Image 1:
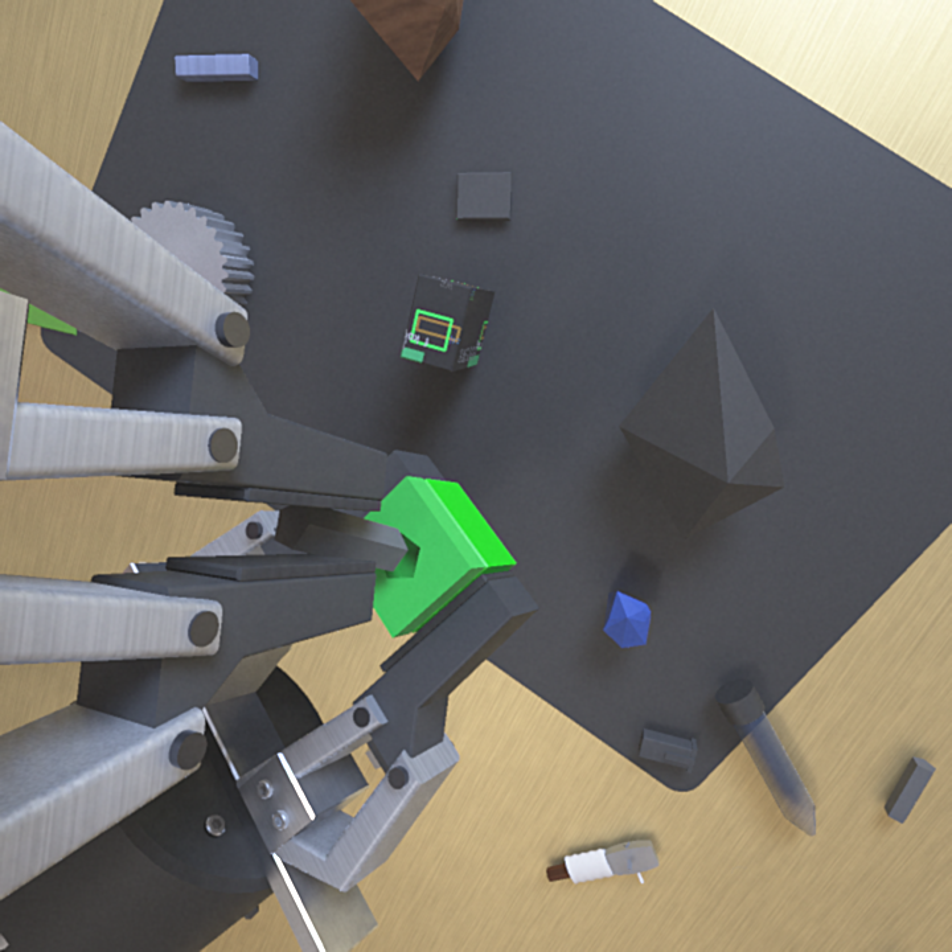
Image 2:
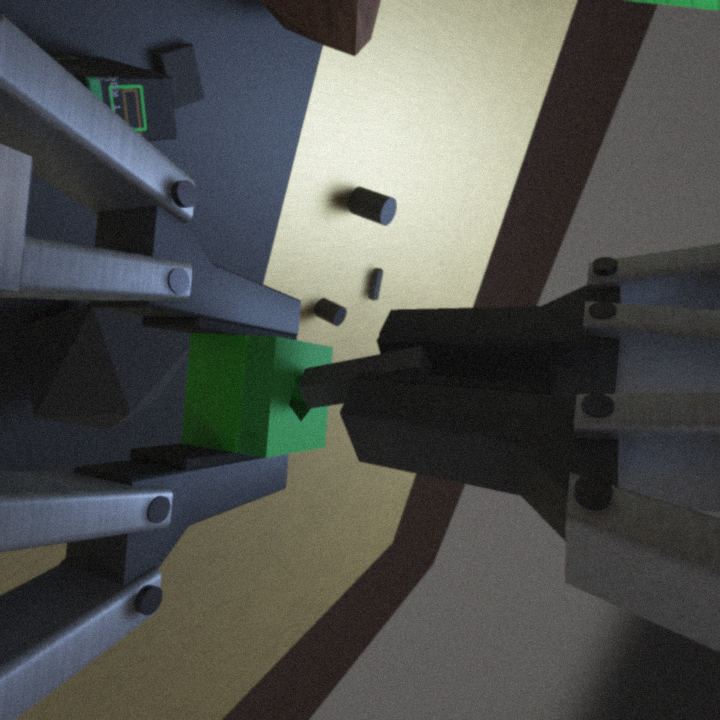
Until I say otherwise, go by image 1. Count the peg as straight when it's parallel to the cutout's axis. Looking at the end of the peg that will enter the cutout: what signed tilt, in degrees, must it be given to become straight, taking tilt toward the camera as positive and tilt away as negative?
-7°
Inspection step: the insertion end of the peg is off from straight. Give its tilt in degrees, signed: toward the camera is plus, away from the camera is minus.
7°
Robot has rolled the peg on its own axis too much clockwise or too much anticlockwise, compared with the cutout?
clockwise
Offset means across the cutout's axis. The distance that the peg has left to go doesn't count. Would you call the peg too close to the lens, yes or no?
No
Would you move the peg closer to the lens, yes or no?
Yes
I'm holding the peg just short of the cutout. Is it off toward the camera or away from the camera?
It's off away from the camera.
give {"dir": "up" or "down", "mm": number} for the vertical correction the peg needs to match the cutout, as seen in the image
{"dir": "down", "mm": 2}
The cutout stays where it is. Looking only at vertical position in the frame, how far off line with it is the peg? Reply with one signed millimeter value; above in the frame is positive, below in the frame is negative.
+2 mm
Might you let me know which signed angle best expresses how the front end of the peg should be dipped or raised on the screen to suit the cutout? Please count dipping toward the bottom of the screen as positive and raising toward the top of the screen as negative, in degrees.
-11°
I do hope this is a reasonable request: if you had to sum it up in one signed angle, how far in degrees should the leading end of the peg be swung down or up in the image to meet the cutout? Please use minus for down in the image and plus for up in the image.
+11°
